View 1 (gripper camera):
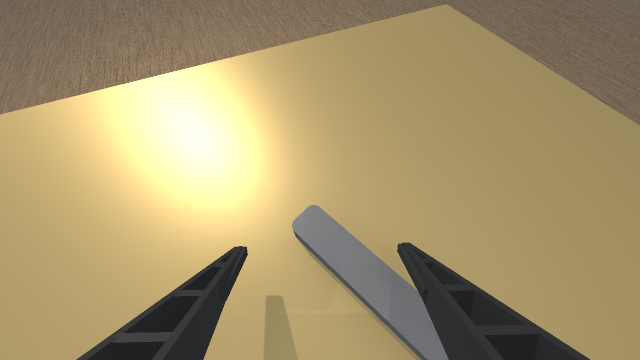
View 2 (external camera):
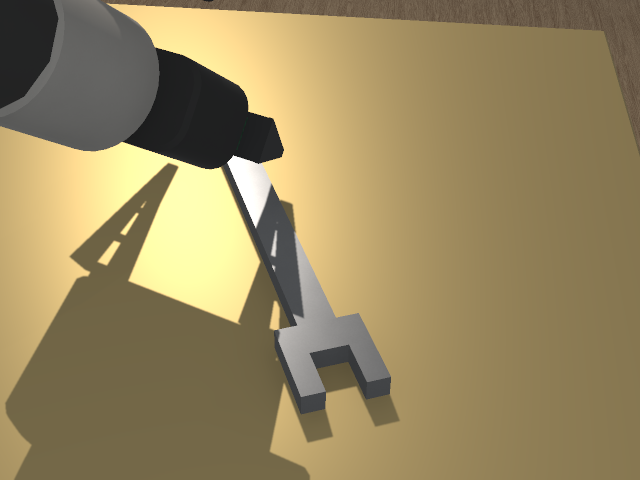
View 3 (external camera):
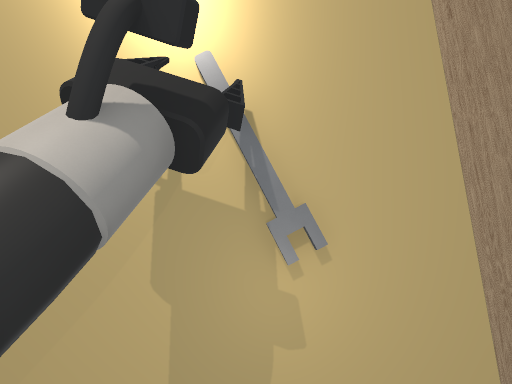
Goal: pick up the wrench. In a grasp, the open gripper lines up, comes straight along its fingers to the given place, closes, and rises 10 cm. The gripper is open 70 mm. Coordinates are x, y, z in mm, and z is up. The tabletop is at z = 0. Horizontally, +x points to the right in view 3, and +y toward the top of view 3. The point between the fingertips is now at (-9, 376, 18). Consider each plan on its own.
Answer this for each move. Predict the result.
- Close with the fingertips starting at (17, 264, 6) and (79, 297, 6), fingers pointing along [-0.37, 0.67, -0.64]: It's held firmly, and lifts cleanly.
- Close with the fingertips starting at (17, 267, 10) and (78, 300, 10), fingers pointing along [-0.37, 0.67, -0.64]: It's held firmly, and lifts cleanly.
